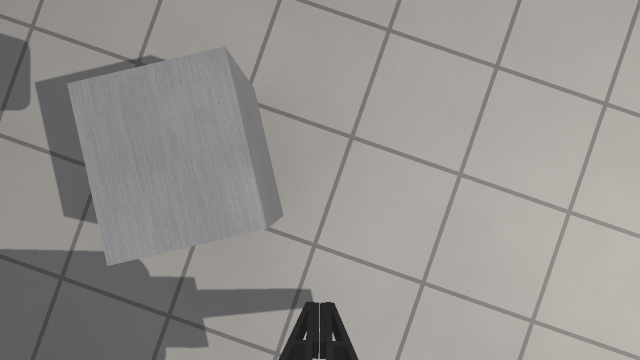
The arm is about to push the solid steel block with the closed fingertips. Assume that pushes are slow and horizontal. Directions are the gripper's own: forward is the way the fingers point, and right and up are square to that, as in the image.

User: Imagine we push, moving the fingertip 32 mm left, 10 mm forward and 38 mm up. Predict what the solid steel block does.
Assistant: It slides along with almost no turn.
